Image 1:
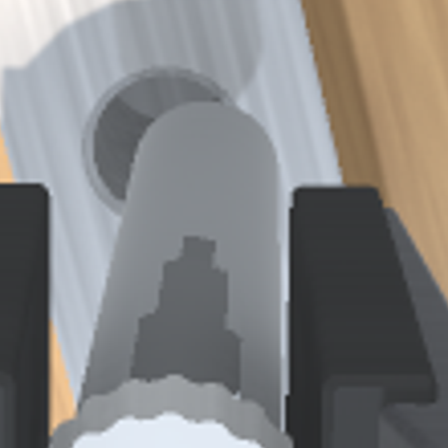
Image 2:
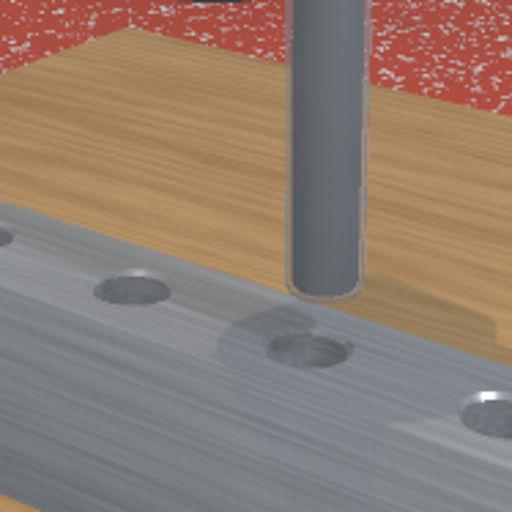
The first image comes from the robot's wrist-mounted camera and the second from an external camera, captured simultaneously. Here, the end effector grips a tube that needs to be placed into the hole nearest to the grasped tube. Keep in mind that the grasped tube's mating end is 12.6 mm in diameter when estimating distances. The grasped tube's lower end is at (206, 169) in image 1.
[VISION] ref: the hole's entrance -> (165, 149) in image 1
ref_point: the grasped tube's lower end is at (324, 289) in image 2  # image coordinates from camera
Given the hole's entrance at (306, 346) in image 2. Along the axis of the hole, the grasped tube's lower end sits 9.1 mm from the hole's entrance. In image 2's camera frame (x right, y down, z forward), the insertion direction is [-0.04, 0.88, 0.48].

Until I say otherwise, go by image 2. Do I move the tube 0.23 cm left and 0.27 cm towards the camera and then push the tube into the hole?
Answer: Not yet. Swing the tube's back end 2 deg right, pivoting on its leading end. Then make that move, and push it straight in.

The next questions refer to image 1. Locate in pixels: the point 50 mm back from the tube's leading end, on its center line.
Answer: (188, 334)

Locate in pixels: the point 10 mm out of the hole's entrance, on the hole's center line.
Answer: (165, 176)

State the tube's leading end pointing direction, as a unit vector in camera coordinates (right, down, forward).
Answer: [0.06, -0.25, 0.97]

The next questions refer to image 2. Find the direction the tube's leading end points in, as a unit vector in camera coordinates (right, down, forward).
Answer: [0.01, 0.87, 0.49]

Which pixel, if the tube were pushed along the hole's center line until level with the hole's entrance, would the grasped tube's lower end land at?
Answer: (321, 340)

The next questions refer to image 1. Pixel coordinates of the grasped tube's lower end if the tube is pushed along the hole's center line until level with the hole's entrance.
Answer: (205, 144)

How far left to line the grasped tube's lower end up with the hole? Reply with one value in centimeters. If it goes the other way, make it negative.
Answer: 0.35
